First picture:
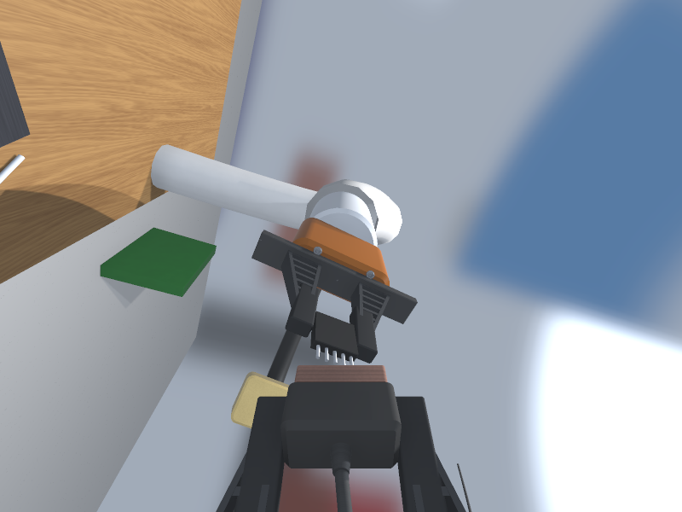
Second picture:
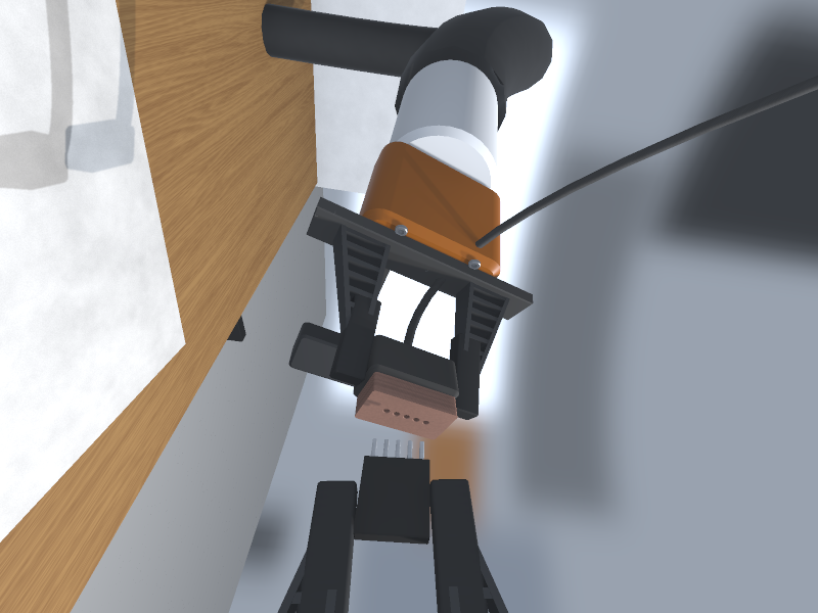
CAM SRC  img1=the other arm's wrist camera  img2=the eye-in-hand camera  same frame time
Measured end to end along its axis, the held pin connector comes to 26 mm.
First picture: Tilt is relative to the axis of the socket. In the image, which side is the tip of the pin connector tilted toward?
Right
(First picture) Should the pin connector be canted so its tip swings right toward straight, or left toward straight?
Left
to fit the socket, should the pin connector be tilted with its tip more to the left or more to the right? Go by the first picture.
left
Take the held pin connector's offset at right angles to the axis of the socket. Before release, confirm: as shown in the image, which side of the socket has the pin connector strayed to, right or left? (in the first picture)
Left
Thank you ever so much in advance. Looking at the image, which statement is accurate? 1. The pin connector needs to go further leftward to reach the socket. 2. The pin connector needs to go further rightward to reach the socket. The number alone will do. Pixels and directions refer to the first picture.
2
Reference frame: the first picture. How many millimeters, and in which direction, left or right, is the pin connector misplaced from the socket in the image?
2.1 mm, left
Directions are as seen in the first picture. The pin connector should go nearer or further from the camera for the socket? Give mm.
Further, 1.0 mm.
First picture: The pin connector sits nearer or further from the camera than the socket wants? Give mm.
Nearer, 1.0 mm.
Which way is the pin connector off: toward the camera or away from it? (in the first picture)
Toward the camera, 1.0 mm.
